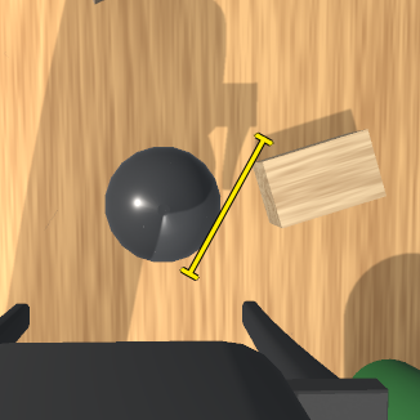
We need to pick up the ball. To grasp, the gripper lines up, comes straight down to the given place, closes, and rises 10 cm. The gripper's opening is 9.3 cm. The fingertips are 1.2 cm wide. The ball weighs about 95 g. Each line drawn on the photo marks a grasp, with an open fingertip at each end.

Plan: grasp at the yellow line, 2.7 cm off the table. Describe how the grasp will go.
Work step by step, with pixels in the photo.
Open fingertips: (189, 273) and (263, 139)
Way in: clear.
The fingers overlap it by 2.4 cm from their tips.
They only catch its edge, so the first finger pushes it aside.
Answer: A finger catches its edge, and pushes it aside.
